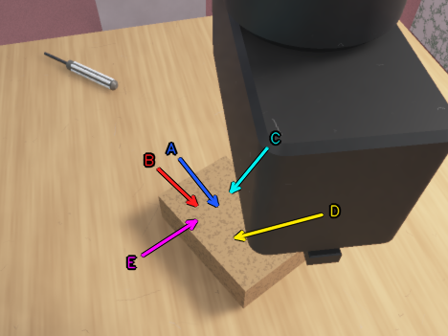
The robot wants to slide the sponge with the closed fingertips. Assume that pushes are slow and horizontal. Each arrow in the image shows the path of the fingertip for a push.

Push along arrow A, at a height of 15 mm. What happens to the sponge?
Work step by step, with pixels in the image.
The push goes from (180, 159) to (216, 205).
In the image, it goes mostly down.
The center of mass is at (233, 226).
The push's line passes through the center of mass.
Pushing down, through the center of mass, slides it with almost no turn.
Answer: It slides along with almost no turn.
